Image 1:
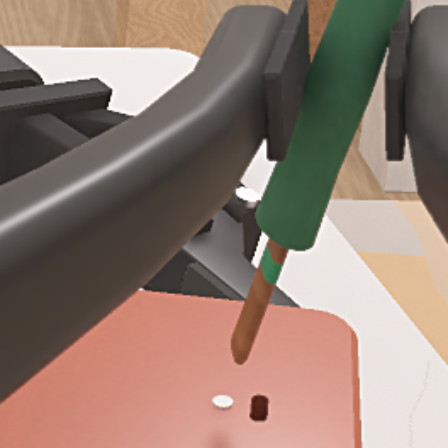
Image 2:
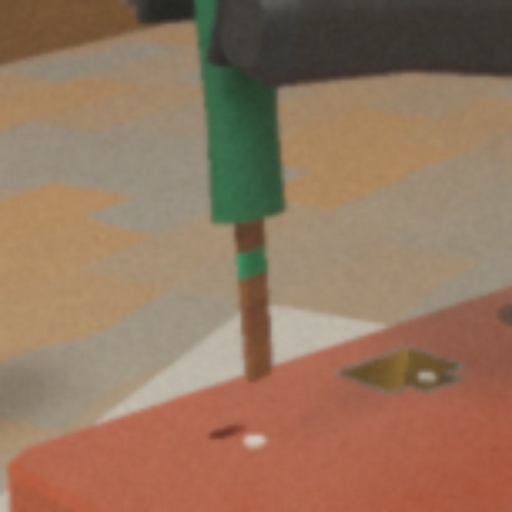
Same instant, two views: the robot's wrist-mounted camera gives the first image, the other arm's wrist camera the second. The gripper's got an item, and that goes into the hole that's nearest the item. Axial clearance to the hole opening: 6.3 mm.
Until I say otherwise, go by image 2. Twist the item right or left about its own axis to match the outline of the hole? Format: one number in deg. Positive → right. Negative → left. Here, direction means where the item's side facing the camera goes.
-13.0
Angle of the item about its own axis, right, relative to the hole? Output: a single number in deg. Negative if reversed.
+13.0
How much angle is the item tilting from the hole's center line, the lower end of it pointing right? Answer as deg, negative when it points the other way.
+8.5
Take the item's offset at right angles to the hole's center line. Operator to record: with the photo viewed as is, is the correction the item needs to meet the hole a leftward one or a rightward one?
Leftward
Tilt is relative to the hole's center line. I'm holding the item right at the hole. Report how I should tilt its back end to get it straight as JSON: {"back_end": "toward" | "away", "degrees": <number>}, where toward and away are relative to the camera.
{"back_end": "toward", "degrees": 7.2}
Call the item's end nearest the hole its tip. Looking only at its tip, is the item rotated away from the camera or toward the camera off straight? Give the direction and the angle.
Toward the camera, 7.2°
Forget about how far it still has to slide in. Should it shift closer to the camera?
No
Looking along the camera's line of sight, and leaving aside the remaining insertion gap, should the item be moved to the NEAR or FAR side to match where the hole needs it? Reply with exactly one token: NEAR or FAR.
FAR
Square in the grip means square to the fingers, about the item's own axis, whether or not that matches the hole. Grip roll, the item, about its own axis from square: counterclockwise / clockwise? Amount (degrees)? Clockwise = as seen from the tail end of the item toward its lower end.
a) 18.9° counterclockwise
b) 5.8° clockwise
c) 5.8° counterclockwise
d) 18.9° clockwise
a
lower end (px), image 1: [237, 354]
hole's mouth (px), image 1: [259, 408]
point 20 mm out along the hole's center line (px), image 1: [286, 231]
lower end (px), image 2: [259, 377]
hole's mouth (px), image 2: [227, 431]
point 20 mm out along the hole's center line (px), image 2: [242, 224]
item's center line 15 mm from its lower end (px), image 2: [248, 211]
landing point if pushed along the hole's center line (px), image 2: [254, 439]
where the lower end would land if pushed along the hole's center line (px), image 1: [229, 409]
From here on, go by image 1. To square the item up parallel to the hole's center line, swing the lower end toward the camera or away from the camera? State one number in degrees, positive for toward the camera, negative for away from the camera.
-0.7
